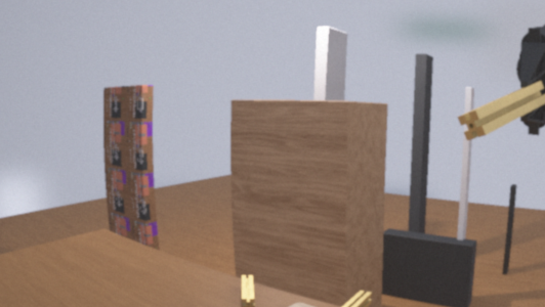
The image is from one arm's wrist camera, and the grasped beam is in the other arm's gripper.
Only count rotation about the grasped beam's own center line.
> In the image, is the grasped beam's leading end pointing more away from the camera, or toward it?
Toward

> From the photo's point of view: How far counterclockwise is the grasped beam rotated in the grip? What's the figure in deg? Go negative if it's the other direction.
26
